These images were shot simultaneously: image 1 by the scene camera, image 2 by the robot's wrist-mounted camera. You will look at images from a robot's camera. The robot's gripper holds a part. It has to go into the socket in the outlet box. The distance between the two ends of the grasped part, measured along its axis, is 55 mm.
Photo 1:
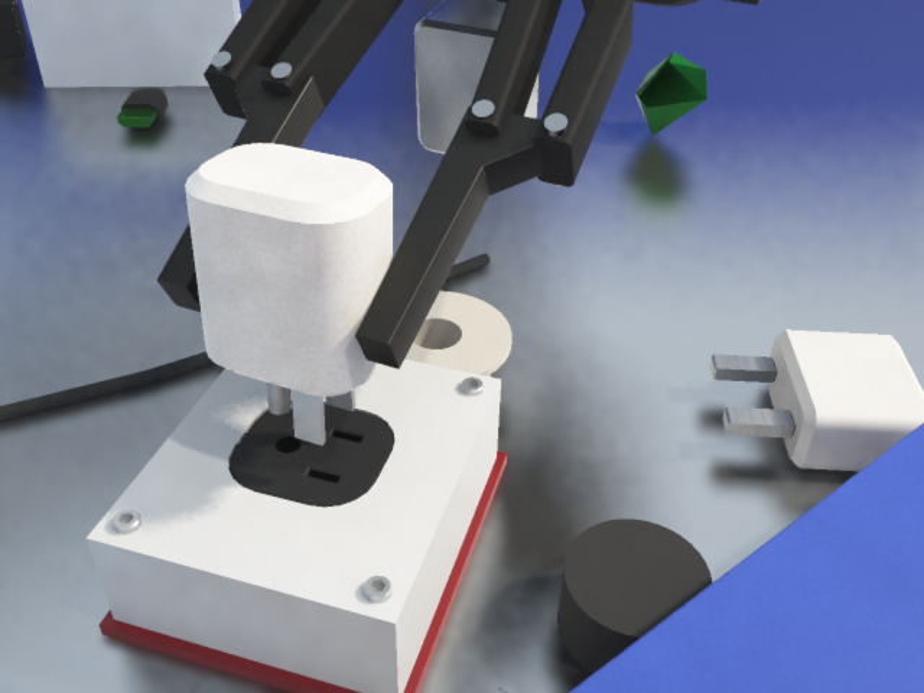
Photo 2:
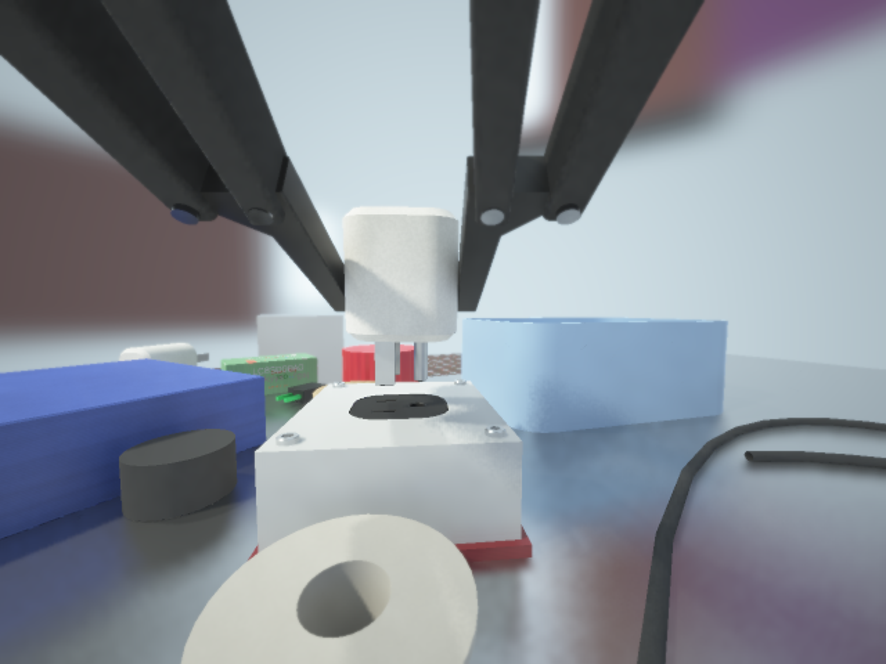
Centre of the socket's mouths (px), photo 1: (313,449)

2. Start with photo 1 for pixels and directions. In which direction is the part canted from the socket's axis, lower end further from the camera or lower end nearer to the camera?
Nearer
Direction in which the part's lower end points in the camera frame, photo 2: [-0.01, 0.99, 0.15]

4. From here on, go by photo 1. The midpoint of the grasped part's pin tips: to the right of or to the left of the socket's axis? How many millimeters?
1.0 mm left
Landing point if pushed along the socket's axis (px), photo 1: (307,447)
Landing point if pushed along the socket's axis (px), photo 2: (403,404)

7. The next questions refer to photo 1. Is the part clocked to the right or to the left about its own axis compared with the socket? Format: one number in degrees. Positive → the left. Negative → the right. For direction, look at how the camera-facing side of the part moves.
6
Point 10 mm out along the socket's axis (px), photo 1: (309,414)
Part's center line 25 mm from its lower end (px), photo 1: (298,314)

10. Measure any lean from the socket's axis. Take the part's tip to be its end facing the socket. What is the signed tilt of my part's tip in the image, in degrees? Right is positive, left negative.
-2°

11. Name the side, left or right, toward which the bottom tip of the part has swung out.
left
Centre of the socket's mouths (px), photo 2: (400,404)
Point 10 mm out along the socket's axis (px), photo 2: (399,376)
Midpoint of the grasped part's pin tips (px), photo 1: (304,417)
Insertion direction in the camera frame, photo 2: [0.00, 1.00, 0.06]

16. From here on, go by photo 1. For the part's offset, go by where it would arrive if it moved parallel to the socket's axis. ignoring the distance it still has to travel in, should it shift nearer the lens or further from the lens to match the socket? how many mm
nearer the lens, 0.7 mm

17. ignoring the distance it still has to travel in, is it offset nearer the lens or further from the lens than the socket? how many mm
further from the lens, 0.7 mm
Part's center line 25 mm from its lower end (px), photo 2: (403,307)
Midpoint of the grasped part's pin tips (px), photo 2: (403,379)
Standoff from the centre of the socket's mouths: 8.8 mm
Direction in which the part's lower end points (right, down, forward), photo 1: [-0.04, 0.84, 0.54]

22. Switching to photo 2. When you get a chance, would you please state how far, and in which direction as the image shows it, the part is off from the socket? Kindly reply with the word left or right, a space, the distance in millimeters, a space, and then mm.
right 1.2 mm
